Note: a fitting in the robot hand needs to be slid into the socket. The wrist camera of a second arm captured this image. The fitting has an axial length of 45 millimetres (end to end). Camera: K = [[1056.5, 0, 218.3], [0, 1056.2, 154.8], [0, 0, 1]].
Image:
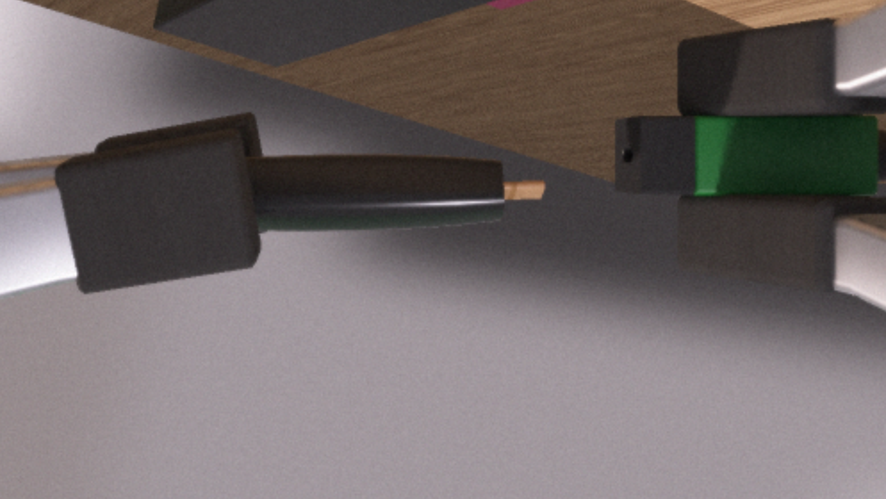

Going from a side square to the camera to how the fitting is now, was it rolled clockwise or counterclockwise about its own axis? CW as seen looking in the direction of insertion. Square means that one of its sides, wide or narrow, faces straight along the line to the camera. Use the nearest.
counterclockwise

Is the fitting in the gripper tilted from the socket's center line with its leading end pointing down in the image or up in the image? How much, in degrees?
up, 1°

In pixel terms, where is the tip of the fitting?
(542, 190)

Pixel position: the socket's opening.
(627, 155)

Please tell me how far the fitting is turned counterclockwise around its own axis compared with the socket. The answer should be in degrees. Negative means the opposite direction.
24

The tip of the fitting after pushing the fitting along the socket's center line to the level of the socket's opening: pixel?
(633, 190)

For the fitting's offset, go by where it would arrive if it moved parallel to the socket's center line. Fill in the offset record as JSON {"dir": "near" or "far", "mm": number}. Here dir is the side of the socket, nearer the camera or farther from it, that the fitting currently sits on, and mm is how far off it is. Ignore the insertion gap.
{"dir": "near", "mm": 2.4}

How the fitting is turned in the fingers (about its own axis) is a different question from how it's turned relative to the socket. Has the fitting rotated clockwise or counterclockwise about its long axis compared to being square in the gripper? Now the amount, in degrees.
counterclockwise, 32°

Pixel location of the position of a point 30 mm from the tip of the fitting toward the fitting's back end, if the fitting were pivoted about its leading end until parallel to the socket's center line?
(273, 188)

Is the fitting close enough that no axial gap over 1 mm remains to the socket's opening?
no

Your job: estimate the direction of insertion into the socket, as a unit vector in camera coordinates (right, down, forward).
[0.99, 0.00, -0.13]

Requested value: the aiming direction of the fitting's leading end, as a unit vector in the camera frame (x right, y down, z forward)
[0.99, -0.02, -0.13]

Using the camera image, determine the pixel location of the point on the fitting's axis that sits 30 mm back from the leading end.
(273, 193)

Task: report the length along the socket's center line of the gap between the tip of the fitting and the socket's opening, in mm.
9.7 mm
